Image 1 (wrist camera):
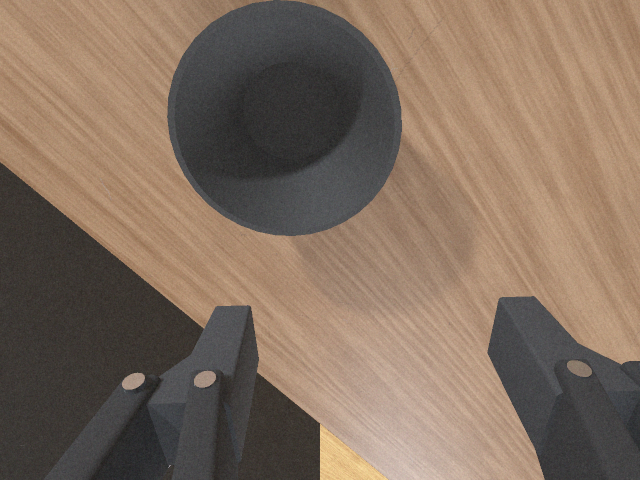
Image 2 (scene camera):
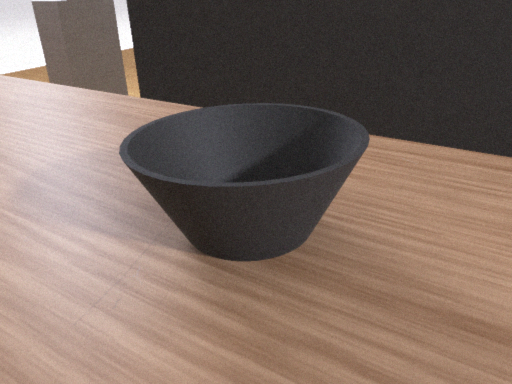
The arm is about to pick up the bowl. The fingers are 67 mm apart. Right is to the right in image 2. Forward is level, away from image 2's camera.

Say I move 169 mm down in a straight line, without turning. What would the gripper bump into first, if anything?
The bowl
